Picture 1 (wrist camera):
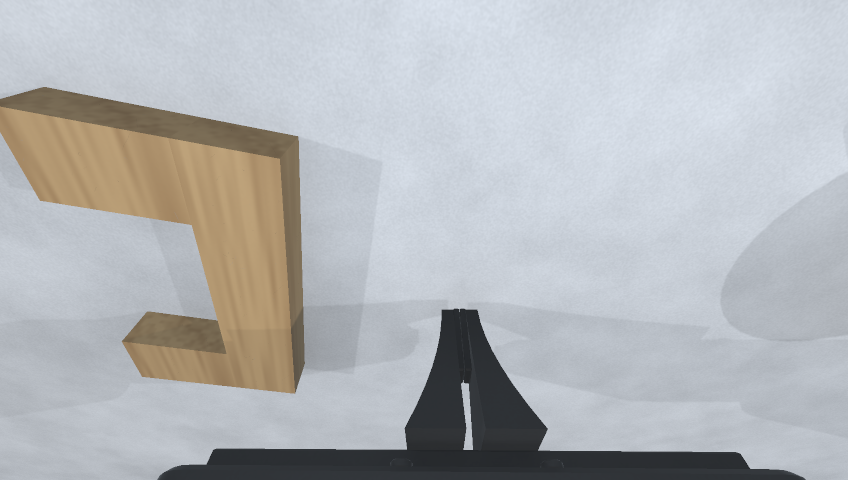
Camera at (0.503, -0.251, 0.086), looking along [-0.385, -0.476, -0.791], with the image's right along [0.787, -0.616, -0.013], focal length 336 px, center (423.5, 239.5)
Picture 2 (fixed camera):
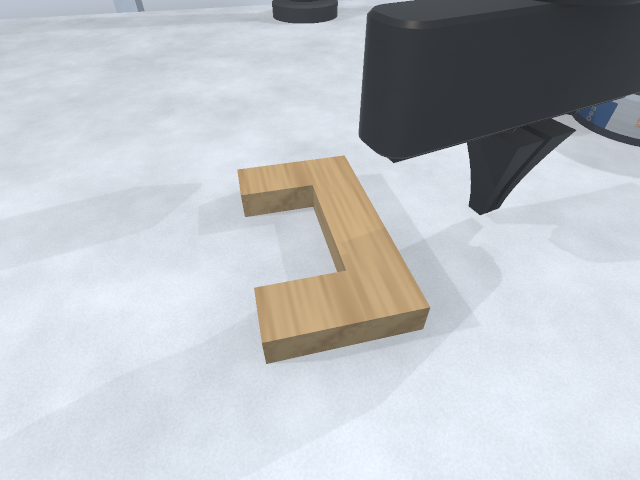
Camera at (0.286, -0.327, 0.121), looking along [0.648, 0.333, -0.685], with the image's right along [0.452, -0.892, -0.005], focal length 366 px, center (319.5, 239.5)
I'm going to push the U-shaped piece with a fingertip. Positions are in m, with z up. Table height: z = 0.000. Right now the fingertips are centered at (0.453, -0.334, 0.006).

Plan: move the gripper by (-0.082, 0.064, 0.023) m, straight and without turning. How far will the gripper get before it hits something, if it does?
All the way
